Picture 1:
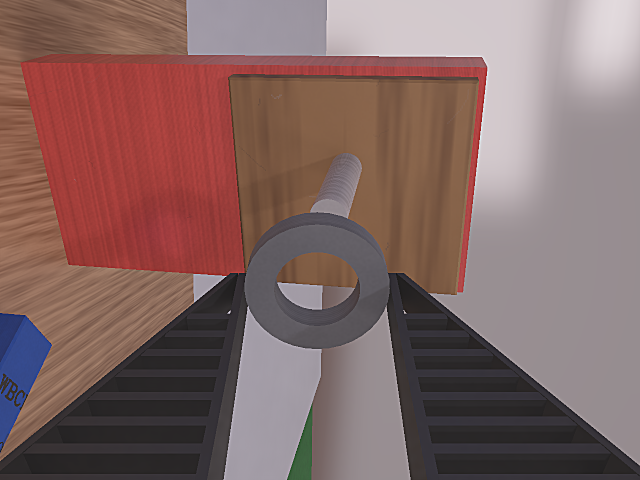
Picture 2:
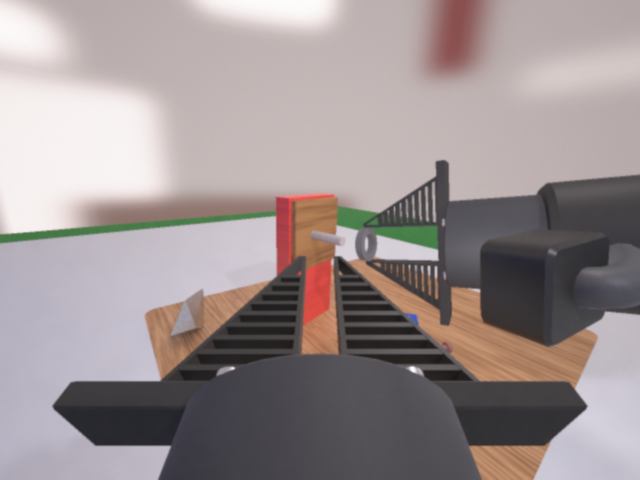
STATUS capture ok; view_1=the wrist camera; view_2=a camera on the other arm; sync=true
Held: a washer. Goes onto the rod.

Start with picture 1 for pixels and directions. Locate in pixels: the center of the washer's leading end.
[317, 275]

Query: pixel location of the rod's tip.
[328, 216]

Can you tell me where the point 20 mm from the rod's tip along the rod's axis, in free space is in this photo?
[312, 260]

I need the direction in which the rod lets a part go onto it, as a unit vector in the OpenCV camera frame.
[0.17, -0.44, 0.88]

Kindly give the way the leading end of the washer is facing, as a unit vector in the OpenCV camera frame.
[0.00, -0.45, 0.89]

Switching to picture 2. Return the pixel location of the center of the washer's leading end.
[363, 243]

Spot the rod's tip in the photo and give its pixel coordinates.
[342, 241]

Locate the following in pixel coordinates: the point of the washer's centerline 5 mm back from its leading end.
[368, 244]

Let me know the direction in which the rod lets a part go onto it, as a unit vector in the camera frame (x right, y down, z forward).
[-0.79, -0.18, 0.59]

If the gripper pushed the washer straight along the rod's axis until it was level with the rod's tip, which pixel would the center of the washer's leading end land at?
[346, 240]

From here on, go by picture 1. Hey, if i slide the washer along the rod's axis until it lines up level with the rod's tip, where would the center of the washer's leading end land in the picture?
[329, 238]

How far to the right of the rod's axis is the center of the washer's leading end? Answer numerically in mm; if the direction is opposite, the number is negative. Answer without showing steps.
2

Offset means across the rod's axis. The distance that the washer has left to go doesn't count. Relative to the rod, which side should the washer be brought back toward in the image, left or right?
Left

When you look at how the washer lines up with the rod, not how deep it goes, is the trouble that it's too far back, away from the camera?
Yes

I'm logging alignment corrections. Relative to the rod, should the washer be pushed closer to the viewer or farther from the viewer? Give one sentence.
It should be pushed closer to the viewer.

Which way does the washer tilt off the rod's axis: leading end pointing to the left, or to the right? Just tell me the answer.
left

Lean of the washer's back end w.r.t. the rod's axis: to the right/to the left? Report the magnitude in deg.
right, 9°
